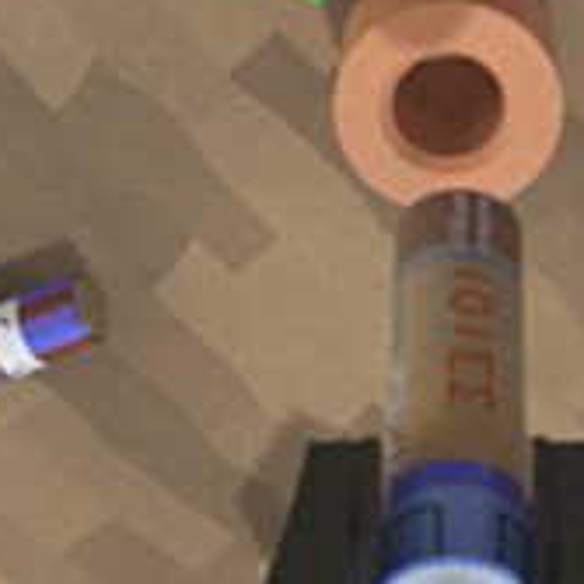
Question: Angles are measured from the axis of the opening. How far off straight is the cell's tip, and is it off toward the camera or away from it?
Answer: 17°, toward the camera
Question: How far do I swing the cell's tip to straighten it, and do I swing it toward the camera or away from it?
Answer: 17°, away from the camera
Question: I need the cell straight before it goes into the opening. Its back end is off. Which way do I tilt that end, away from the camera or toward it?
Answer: Toward the camera.
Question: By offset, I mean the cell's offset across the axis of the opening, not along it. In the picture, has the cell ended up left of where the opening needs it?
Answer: No
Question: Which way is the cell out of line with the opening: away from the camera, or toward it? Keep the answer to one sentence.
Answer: It is out of line away from the camera.
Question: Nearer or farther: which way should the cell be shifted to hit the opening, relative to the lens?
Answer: Nearer
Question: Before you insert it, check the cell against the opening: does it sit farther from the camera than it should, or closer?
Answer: Farther
